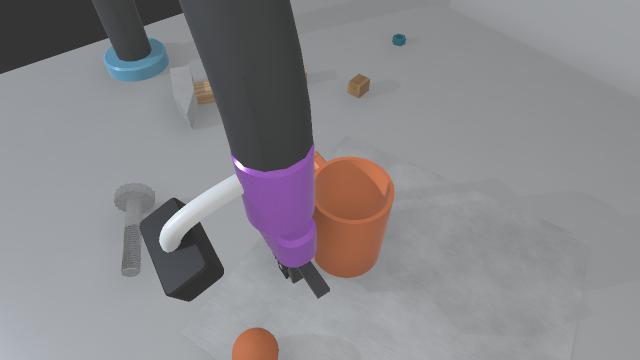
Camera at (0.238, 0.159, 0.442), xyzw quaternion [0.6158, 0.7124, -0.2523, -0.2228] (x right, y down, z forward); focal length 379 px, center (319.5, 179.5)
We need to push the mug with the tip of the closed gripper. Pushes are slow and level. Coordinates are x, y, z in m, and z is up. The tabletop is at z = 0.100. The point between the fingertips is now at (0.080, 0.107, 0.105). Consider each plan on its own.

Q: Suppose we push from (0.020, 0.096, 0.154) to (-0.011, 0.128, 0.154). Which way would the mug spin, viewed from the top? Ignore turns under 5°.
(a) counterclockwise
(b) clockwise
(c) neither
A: b

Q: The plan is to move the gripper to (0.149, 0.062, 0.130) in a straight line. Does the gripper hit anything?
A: No

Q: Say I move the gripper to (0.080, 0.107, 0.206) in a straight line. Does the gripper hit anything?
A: No.
